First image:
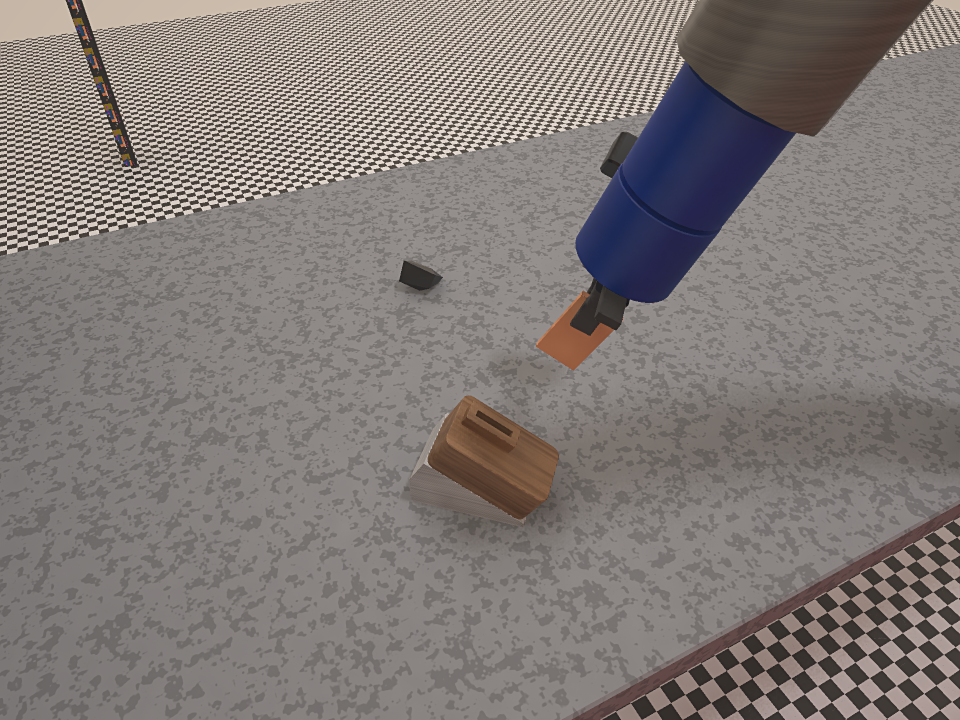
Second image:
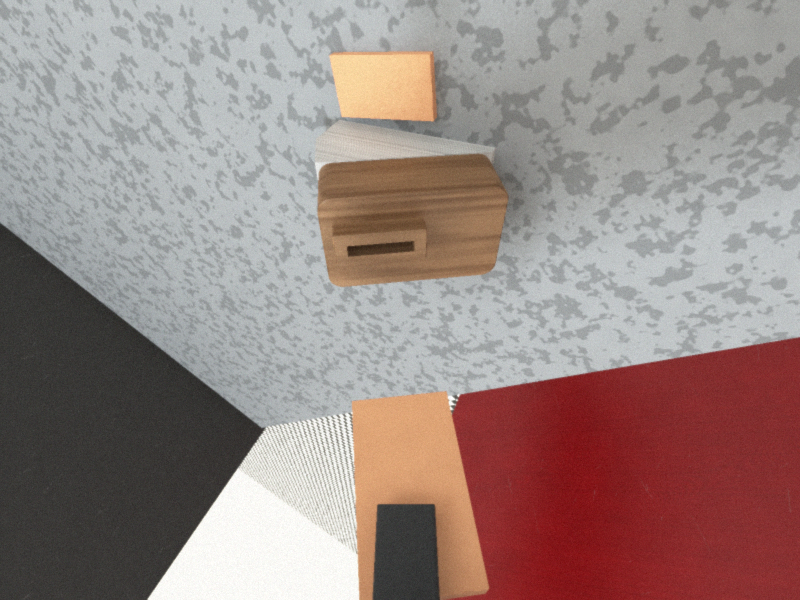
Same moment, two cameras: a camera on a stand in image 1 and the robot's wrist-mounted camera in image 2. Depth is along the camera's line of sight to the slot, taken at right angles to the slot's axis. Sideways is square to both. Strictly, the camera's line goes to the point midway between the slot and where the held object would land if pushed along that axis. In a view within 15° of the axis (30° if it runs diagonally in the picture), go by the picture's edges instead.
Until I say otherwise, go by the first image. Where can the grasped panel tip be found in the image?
(555, 356)

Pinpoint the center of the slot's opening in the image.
(494, 423)

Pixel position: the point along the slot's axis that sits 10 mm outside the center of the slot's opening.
(501, 416)

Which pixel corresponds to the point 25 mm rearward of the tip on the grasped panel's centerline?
(578, 332)

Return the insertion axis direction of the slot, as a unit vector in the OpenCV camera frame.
[-0.47, 0.57, 0.68]

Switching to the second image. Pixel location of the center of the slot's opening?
(381, 248)

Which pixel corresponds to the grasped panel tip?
(399, 399)

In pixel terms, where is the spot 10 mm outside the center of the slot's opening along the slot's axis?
(383, 263)

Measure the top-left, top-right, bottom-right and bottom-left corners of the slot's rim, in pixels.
(346, 246), (414, 240), (414, 251), (347, 256)

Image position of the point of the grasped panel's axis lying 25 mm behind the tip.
(410, 483)

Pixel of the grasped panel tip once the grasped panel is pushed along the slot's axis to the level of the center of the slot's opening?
(378, 242)

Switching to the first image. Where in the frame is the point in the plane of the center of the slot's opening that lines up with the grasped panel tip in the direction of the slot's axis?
(494, 419)

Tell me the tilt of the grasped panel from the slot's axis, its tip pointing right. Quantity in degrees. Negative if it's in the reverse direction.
0

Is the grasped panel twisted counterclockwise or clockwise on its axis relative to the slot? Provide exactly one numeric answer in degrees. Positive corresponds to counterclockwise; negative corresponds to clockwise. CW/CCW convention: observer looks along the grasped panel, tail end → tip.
0

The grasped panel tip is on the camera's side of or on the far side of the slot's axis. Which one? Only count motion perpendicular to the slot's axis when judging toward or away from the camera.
Far side

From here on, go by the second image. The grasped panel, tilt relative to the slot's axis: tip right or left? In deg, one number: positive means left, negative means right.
0

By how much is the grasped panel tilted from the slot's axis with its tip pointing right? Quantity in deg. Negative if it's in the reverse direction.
0
